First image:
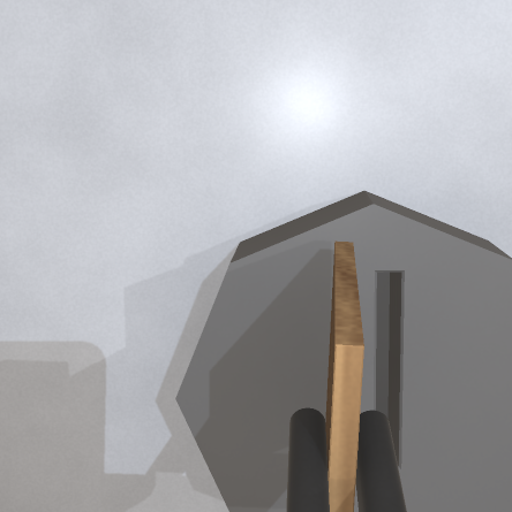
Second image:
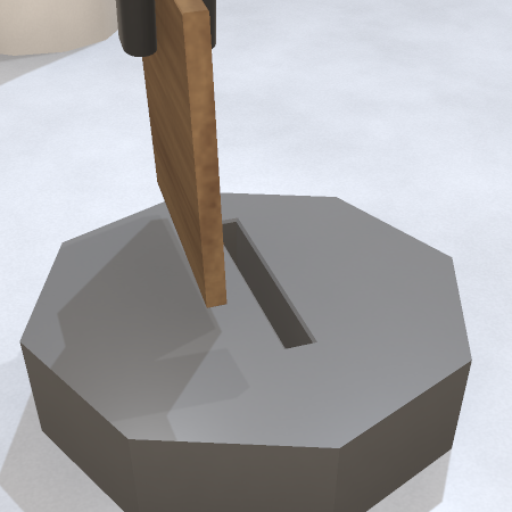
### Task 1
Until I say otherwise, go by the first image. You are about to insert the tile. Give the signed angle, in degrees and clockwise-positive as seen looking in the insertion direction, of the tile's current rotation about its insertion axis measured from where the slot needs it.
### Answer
+3°
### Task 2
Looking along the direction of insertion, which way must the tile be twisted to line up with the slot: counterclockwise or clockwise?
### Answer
counterclockwise
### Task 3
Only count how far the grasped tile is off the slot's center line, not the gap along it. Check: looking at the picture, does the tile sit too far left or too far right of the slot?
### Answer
Too far left
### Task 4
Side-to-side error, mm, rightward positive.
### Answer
-9.3 mm
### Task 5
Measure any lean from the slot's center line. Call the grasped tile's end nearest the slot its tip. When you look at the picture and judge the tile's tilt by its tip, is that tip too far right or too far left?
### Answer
The tip is too far right.
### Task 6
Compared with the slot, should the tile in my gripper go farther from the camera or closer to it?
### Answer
It should go farther from the camera.
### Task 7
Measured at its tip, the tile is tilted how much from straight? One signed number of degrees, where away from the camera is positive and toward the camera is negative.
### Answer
-3°
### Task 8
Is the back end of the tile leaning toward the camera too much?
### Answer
No
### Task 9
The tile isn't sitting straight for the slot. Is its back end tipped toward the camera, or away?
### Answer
Away
